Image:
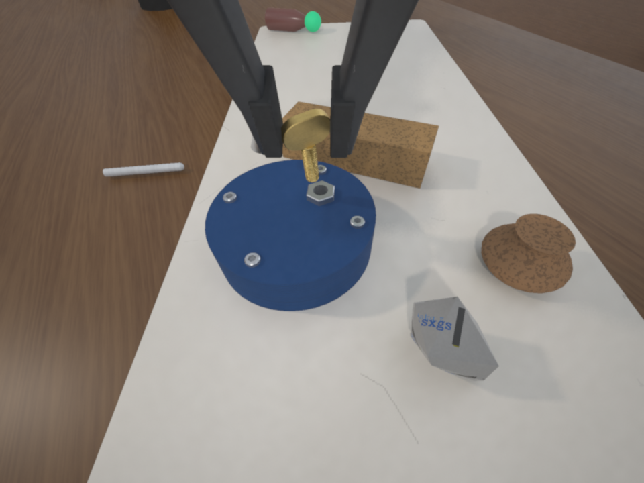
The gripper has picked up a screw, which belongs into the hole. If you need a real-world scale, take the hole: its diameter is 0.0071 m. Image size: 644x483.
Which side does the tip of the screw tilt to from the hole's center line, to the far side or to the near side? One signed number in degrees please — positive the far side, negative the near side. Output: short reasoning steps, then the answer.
If it were straight, the screw would be seen about 51° from end-on
It's seen about 36° from end-on
Its back end leans 51 - 36 = 15° to the near side, so its tip points to the far side
=> +15
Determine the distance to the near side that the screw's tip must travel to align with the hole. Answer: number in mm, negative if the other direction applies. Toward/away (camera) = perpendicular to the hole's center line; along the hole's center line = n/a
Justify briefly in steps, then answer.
Tip at (312, 177), hole at (320, 190)
Gap along the axis ≈ 9.5 mm
Pushed straight in, it lands at (313, 193)
Its miss has a component of 3.1 px to the near side
Scale that way ≈ 1.43 px/mm
Offset = 3.1 / 1.43 = 2.2 mm
=> -2.2
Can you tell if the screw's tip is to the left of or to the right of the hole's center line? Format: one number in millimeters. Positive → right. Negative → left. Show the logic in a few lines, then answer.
Tip at (312, 177), hole at (320, 190)
Gap along the axis ≈ 9.5 mm
Pushed straight in, it lands at (313, 193)
Its miss has a component of 7.2 px left
Scale that way ≈ 2.14 px/mm
Offset = 7.2 / 2.14 = 3.4 mm
=> -3.4
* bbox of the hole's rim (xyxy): [313, 185, 328, 195]
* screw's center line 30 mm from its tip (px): (305, 125)
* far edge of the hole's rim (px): (320, 185)
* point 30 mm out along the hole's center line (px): (317, 131)
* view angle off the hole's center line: 49°
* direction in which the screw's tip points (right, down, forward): [0.05, 0.40, 0.91]
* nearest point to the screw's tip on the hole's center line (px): (319, 173)
